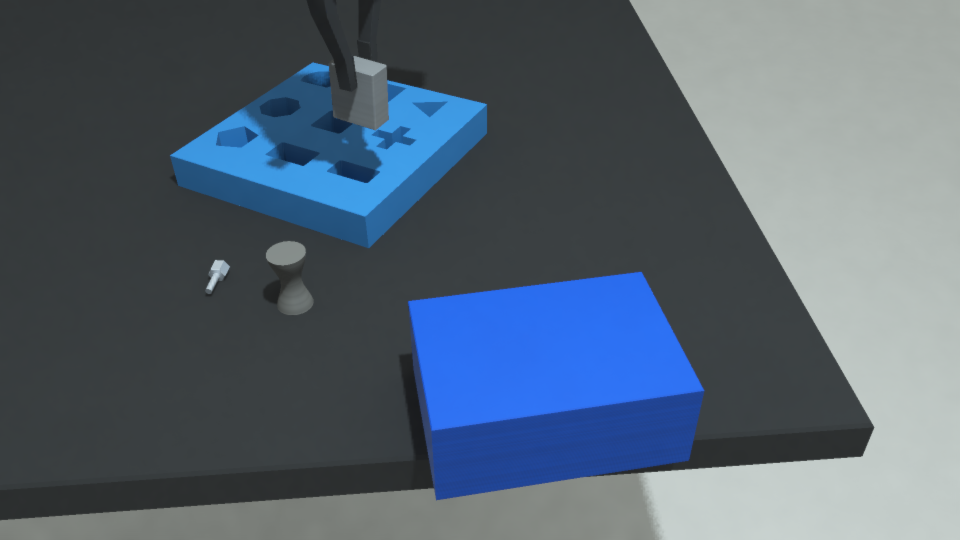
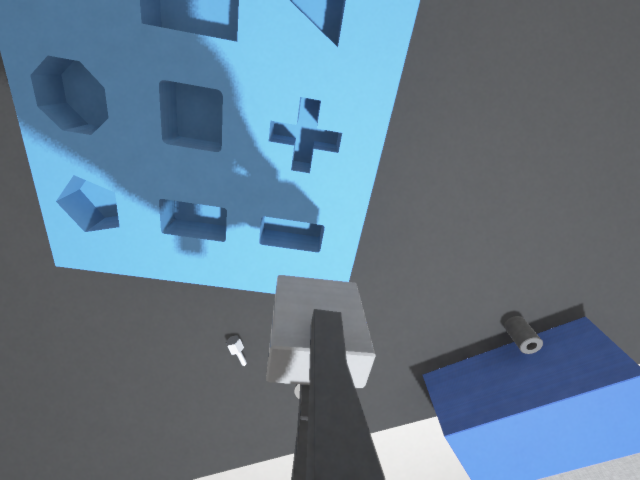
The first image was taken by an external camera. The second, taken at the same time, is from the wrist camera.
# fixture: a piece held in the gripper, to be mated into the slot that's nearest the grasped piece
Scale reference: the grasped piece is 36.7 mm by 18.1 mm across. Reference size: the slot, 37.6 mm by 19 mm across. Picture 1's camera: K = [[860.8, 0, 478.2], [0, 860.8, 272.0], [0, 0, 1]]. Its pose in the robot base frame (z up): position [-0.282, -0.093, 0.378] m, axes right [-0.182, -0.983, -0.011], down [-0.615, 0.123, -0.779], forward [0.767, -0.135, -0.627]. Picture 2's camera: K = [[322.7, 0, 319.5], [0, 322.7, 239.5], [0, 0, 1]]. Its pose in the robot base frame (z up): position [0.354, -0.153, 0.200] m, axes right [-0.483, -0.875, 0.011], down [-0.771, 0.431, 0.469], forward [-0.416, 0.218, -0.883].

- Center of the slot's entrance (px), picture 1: (353, 171)
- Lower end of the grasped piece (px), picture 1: (361, 118)
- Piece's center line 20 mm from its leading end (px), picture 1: (359, 93)
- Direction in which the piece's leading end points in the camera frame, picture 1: [-0.03, 0.77, 0.64]
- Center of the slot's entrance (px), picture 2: (291, 235)
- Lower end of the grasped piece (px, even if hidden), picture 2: (315, 293)
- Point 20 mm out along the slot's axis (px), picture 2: (289, 251)
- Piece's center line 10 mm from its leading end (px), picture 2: (315, 307)
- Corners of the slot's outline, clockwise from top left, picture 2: (261, 216), (325, 225), (319, 252), (258, 244)
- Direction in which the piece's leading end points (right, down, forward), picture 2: [-0.06, -0.47, 0.88]
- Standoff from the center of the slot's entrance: 49.9 mm
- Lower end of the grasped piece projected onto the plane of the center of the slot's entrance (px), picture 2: (315, 242)
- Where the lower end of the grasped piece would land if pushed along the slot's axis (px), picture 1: (367, 178)
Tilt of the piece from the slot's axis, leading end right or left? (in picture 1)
Left
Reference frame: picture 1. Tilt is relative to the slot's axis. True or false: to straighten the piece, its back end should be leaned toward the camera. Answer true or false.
false
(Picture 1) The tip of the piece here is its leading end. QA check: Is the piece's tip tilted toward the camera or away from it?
The tip is tilted 2° away from the camera.
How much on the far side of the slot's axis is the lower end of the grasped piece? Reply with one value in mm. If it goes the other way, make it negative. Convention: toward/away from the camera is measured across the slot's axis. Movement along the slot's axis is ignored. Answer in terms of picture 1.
-11.3
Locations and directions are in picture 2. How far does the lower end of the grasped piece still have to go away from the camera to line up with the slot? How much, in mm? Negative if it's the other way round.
-4.0
